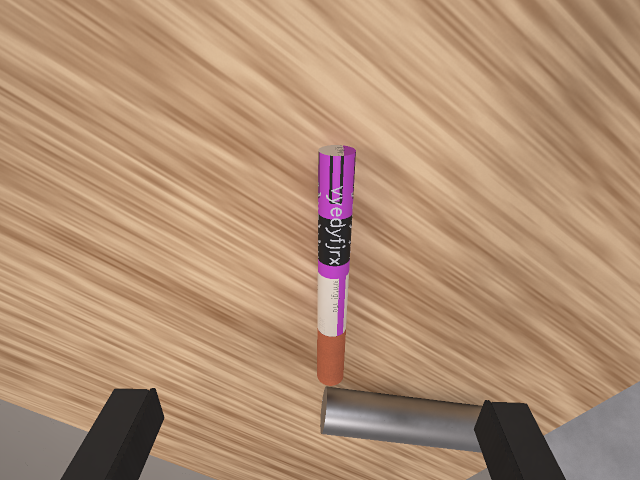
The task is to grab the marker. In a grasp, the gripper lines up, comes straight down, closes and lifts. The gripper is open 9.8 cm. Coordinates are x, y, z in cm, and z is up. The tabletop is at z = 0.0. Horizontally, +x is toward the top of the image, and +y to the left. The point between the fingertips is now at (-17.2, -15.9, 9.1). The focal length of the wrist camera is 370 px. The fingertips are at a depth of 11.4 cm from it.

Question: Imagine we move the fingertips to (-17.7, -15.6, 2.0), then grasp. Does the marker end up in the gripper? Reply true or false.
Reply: false
